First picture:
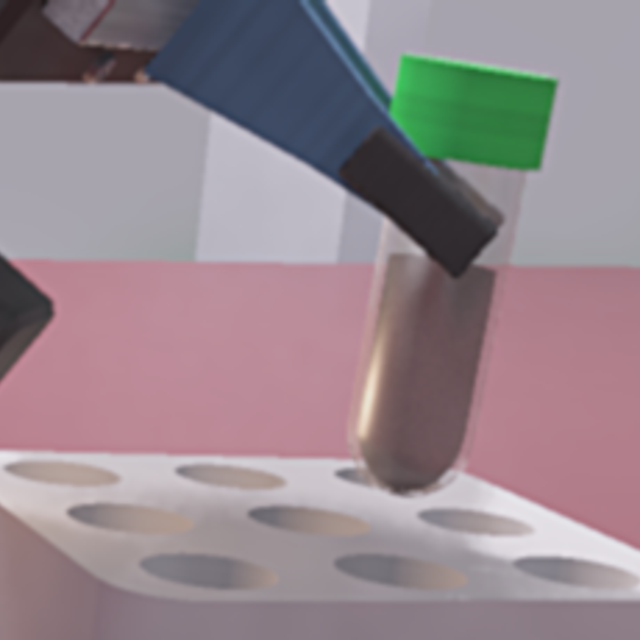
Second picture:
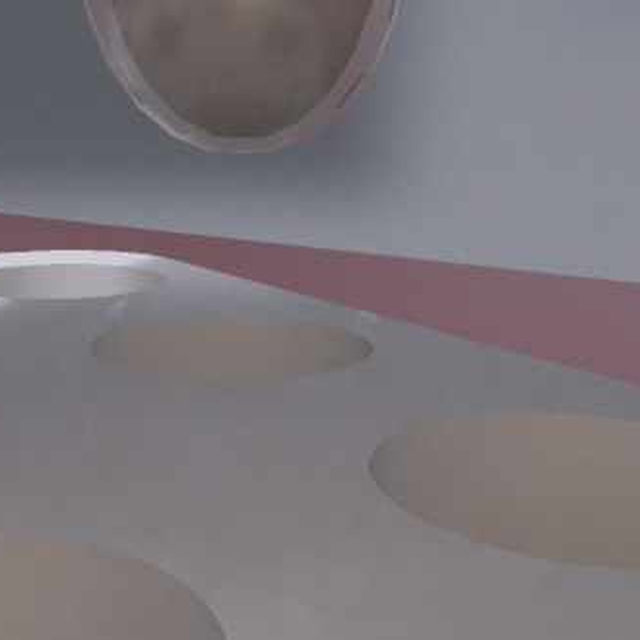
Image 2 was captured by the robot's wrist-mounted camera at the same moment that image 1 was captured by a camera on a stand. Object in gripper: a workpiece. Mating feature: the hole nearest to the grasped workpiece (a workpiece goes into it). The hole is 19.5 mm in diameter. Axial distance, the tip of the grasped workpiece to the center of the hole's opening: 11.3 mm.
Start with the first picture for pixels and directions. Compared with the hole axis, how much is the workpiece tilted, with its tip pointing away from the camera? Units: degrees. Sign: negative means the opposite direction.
0.7
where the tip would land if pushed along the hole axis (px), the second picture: [239, 349]
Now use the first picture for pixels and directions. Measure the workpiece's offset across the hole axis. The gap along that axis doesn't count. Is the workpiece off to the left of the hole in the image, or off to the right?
It's off to the left.
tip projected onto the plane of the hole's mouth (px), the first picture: [389, 570]
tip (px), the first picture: [399, 494]
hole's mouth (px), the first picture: [400, 571]
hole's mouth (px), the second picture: [231, 343]
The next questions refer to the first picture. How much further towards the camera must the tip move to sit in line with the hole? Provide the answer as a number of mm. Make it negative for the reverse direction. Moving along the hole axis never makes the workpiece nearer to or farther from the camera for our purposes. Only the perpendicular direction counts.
-0.5
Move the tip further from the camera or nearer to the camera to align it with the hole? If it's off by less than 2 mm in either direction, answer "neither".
neither
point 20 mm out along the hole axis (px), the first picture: [419, 435]
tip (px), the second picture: [239, 152]
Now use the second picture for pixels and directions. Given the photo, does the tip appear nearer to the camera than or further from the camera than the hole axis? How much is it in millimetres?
nearer, 1.6 mm
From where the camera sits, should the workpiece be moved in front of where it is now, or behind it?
behind
